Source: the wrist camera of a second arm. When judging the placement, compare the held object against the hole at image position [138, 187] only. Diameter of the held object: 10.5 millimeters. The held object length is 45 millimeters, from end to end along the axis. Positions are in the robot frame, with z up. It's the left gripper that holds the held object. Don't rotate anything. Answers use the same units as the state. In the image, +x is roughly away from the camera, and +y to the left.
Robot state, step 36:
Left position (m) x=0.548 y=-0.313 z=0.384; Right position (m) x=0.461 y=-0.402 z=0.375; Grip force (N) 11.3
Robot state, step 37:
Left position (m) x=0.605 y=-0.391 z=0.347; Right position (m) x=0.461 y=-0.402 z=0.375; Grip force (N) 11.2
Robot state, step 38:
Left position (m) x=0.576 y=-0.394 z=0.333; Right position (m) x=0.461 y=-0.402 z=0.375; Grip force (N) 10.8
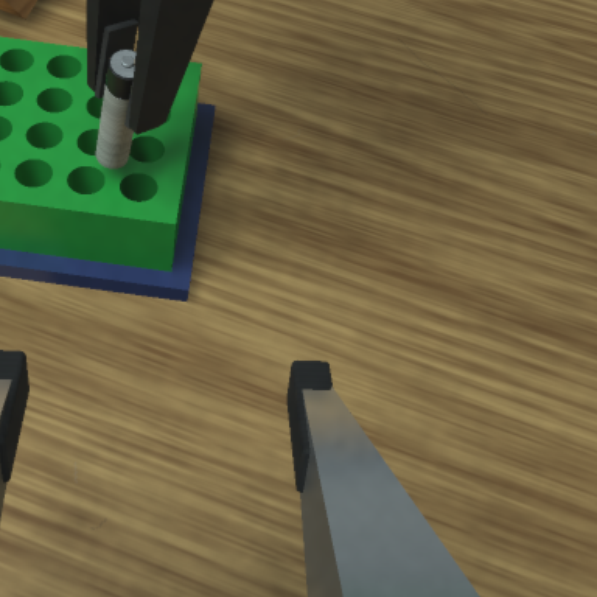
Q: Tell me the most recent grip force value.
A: 10.8 N

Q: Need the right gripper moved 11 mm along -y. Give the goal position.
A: x=0.461 y=-0.413 z=0.375
